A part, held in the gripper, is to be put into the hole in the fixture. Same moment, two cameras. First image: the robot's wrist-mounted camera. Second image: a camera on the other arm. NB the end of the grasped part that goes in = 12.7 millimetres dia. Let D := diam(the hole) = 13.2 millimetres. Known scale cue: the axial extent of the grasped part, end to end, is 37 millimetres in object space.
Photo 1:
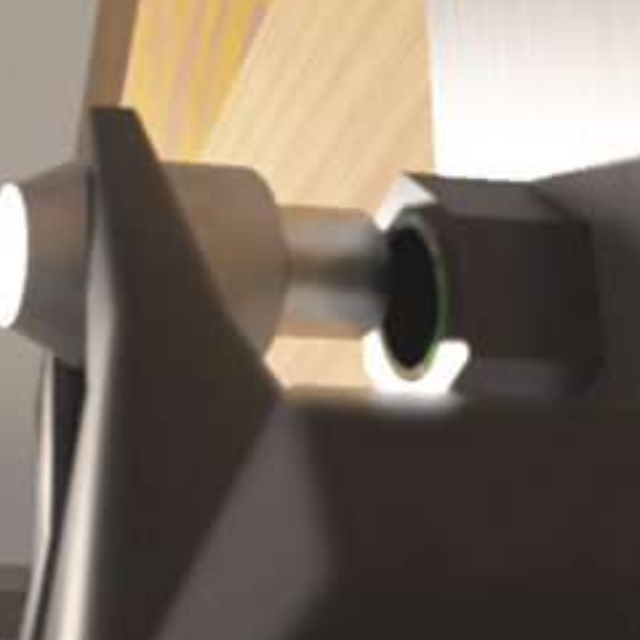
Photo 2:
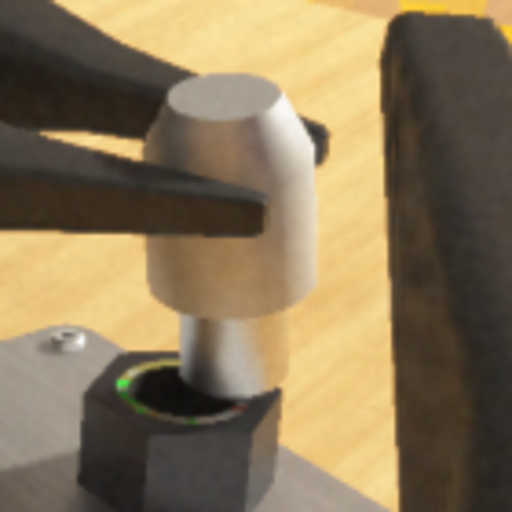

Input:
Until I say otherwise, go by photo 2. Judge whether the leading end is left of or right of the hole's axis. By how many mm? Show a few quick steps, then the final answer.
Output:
Leading end at (235, 382), hole at (184, 391)
Gap along the axis ≈ 0.8 mm
Pushed straight in, it lands at (235, 388)
Its miss has a component of 50.6 px right
Scale that way ≈ 8.59 px/mm
Offset = 50.6 / 8.59 = 5.9 mm
=> right, 5.9 mm

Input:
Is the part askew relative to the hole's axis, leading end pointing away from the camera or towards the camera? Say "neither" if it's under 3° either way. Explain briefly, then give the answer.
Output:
If it were straight, the part would be seen about 63° from end-on
It's seen about 59° from end-on
Its rear end leans 63 - 59 = 4° towards the camera, so its leading end points away from the camera
=> away

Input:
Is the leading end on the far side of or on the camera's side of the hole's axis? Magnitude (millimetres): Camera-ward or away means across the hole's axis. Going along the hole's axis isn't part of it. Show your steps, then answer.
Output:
Photo 2: leading end at (235, 382), hole at (184, 391)
Photo 1: leading end at (373, 274), hole at (407, 297)
Let g be the gap along the axis, d the offset away from photo 2's camera, and s the offset to the right in photo 2
s ≈ 5.9 mm
In photo 2 it looks 1.5 mm out along the axis: 0.89 g + 0.46 d - 0.01 s = 1.5
In photo 1 it looks -2.0 mm across the axis (down is positive): 0.8 d - 0.6 s = -2.0
Solving: g = 0.8 mm, d = 1.9 mm
=> far side, 1.9 mm

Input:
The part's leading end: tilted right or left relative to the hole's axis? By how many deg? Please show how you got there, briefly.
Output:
Leading end at (235, 382)
30 mm back along its center line: (226, 152)
If it were straight, that would be at (258, 144)
The difference has a component of 31.1 px left
At about 8.98 px/mm, that's 31.1 / 8.98 = 3.5 mm
Its rear end leans asin(3.5 / 30) = 7° that way, so its leading end points right
=> right, 7°

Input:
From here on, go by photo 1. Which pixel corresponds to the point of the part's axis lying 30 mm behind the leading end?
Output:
(78, 258)

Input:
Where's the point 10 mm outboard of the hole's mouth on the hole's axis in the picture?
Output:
(301, 291)

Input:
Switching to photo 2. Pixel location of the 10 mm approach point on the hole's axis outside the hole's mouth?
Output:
(190, 314)

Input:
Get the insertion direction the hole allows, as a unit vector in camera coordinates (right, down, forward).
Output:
[-0.06, 0.92, 0.39]

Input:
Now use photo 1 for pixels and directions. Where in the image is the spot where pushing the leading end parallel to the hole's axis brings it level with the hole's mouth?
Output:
(380, 275)

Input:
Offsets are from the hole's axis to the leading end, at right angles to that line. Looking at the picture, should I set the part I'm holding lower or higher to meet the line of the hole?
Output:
lower
